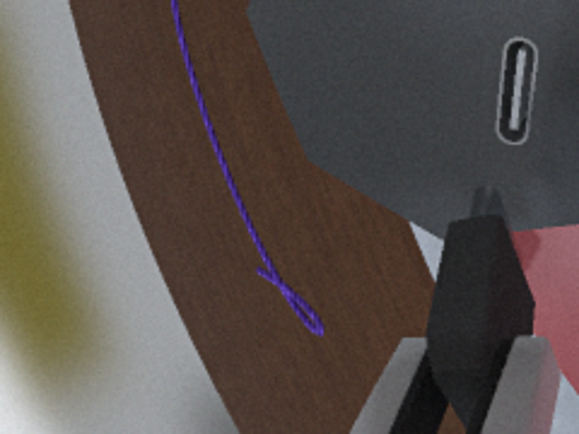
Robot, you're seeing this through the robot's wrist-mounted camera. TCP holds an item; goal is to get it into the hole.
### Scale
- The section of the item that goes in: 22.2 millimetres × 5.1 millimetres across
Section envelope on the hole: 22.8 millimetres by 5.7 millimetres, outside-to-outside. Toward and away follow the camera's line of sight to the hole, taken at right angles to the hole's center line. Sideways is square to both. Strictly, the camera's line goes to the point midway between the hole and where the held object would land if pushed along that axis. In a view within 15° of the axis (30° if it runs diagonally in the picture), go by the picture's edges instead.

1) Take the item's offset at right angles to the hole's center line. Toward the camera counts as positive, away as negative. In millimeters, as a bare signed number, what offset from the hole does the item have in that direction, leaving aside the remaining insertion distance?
-19

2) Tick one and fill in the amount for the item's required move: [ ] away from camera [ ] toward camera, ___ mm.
Toward camera, 19 mm

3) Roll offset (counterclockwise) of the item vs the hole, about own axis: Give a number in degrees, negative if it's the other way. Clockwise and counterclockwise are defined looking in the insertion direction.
18

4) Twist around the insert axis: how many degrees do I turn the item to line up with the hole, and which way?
18°, clockwise

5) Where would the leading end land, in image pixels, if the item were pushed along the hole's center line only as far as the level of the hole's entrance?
[522, 184]

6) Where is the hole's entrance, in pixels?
[516, 92]

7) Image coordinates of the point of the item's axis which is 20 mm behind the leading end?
[487, 303]

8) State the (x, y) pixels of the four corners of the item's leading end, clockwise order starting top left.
[471, 187], [496, 183], [525, 264], [502, 268]

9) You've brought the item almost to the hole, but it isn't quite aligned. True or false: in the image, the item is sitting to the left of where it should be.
False

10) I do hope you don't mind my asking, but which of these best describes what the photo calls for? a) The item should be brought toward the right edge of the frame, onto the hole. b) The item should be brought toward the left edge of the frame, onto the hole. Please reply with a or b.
b

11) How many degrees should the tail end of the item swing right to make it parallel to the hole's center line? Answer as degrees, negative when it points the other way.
-13

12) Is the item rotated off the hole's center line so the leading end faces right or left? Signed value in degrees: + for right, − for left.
-13
